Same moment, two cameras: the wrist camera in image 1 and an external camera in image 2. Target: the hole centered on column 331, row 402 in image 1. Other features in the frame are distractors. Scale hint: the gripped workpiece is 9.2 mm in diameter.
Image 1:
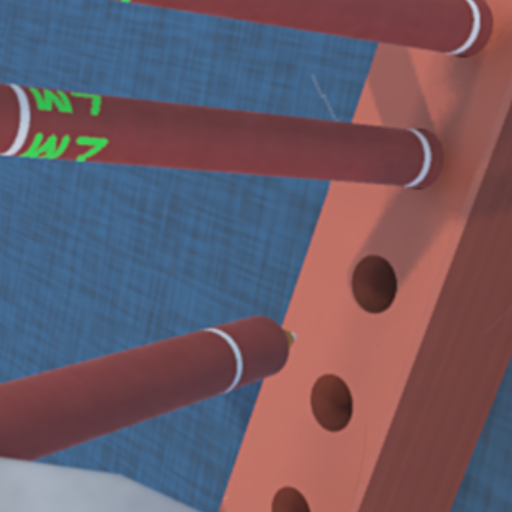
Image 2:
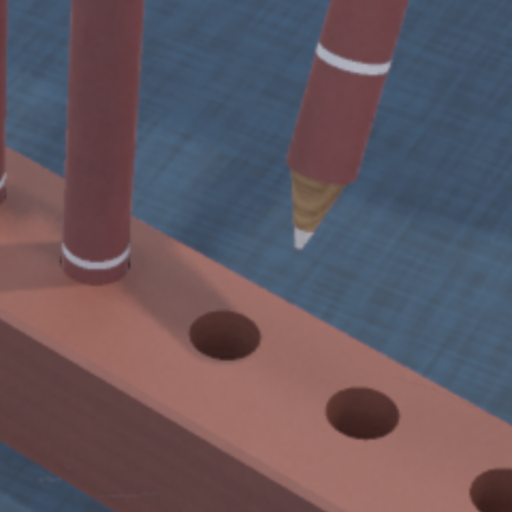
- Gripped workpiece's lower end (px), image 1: [293, 336]
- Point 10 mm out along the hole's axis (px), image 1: [288, 404]
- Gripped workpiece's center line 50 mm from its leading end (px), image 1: [120, 389]
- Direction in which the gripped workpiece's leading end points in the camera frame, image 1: [0.64, 0.00, 0.77]
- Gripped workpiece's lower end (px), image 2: [298, 246]
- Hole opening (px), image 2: [362, 413]
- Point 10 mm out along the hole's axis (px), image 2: [371, 358]
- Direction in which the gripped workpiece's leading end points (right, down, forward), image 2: [-0.20, 0.85, 0.48]
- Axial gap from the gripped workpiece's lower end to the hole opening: 18.2 mm
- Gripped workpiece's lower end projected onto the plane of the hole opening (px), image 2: [286, 347]
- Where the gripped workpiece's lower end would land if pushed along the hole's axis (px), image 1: [373, 335]
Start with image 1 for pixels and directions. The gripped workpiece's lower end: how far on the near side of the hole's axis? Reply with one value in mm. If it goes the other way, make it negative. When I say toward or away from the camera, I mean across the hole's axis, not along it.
10.6
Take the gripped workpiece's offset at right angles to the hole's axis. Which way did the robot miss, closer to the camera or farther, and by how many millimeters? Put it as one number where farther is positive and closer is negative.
-10.6 mm
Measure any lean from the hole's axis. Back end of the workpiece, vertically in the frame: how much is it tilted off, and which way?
8°, down
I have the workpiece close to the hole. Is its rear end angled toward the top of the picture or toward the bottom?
Bottom
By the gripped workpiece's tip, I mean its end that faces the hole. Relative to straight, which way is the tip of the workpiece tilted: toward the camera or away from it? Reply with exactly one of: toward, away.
away
